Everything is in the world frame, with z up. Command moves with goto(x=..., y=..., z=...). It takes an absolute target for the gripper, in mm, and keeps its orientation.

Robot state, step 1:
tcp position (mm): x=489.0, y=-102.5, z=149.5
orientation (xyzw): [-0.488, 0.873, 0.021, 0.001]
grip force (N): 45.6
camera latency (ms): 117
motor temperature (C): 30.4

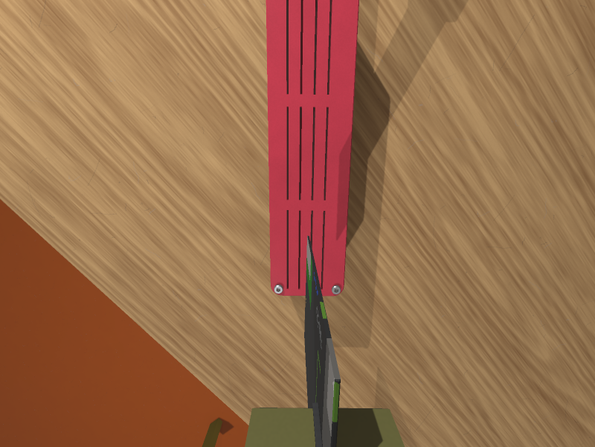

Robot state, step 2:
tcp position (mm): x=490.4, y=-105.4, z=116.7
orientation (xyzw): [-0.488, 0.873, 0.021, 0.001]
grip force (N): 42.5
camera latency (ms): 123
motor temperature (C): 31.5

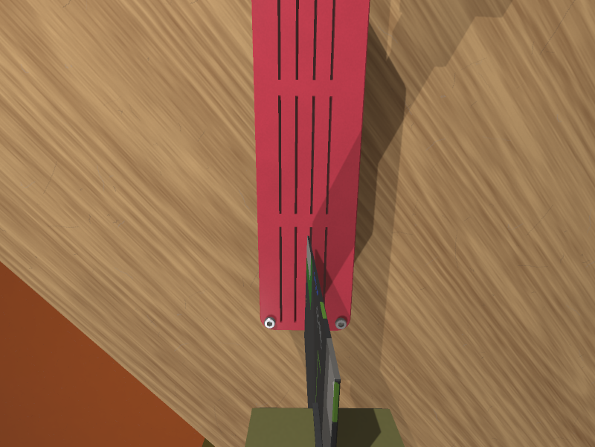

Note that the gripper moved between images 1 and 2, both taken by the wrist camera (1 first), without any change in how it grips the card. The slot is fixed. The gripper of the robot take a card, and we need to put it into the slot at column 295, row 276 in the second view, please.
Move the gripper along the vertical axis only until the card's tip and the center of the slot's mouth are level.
goto(x=490.4, y=-105.4, z=110.5)

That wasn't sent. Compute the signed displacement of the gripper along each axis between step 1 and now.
x=1.4, y=-2.9, z=-32.8
